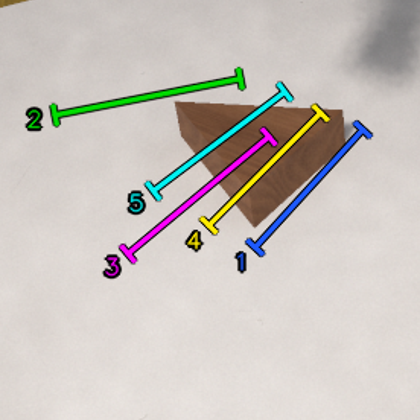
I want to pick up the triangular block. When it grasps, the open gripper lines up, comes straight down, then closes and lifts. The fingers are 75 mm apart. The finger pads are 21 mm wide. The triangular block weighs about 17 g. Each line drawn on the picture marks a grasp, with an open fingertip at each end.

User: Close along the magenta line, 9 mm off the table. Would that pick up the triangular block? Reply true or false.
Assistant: false
